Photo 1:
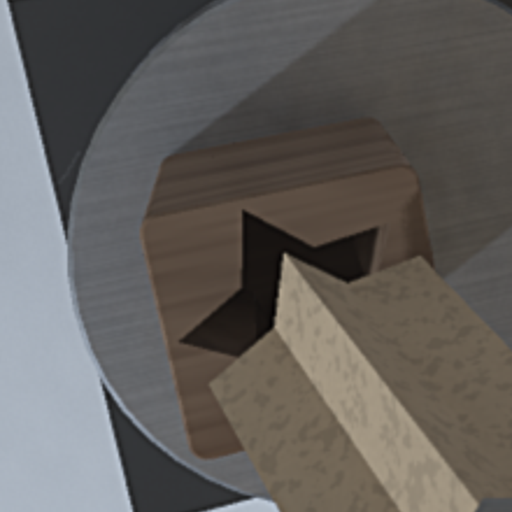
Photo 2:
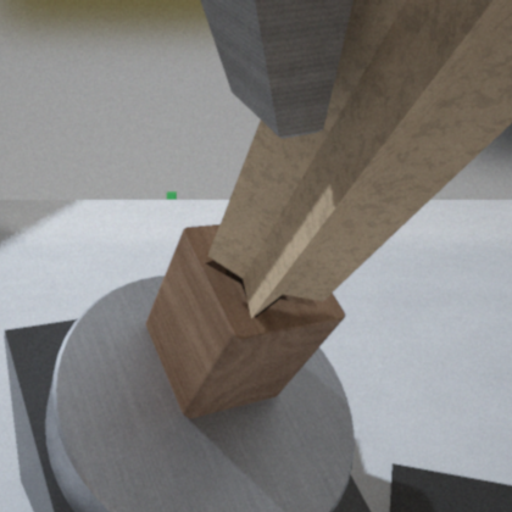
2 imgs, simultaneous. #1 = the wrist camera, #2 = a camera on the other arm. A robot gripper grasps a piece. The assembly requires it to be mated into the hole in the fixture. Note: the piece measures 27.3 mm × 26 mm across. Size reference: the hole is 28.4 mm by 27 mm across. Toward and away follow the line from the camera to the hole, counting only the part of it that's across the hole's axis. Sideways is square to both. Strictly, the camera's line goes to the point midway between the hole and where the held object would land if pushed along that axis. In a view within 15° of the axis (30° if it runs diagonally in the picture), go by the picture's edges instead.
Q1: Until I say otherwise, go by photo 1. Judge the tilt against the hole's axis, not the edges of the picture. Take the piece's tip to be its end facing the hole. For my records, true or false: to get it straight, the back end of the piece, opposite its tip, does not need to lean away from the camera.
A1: True

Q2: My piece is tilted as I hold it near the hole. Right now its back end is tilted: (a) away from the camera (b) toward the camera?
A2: a

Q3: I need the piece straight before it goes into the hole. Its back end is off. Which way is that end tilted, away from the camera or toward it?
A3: Away from the camera.

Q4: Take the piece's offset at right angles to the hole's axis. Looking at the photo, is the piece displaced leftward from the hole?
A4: No

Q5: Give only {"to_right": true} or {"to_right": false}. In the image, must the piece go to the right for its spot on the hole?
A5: {"to_right": false}

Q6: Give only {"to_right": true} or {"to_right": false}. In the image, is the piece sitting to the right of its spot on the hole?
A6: {"to_right": true}

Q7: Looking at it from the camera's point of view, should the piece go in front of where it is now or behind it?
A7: front

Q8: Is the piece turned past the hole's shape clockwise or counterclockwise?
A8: clockwise

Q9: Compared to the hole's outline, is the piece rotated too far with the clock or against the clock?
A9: with

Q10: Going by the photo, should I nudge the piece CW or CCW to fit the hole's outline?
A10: Nudge it 3° CCW.

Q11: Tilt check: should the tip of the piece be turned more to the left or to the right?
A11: right

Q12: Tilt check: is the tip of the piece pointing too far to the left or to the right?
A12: left
